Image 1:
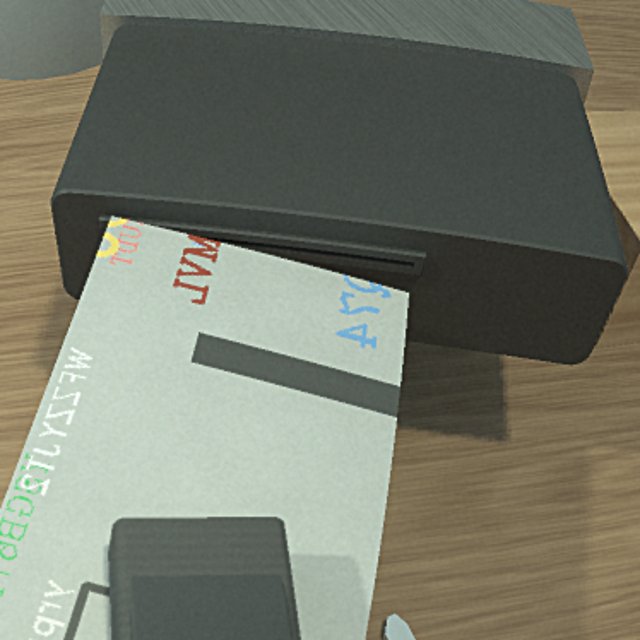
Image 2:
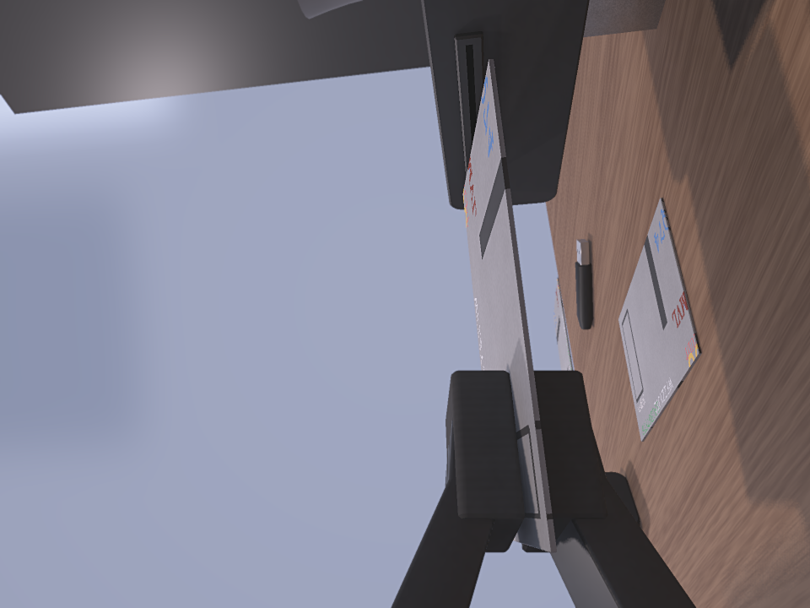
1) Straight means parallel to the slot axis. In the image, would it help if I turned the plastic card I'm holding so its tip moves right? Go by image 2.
Yes
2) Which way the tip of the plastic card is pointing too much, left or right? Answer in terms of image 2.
It points too much to the left.
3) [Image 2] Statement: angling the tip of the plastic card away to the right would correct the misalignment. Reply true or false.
true
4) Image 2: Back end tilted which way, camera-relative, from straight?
Away from the camera.
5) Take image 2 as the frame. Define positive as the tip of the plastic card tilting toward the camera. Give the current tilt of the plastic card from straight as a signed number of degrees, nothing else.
4
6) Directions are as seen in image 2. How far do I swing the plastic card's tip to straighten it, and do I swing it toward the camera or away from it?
4°, away from the camera
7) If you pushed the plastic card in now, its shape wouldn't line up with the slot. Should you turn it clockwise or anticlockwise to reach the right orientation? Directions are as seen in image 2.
Turn it anticlockwise.
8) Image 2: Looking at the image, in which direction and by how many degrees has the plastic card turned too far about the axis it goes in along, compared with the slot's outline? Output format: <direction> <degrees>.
clockwise 8
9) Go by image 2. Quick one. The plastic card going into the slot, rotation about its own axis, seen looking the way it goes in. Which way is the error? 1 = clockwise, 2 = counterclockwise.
1
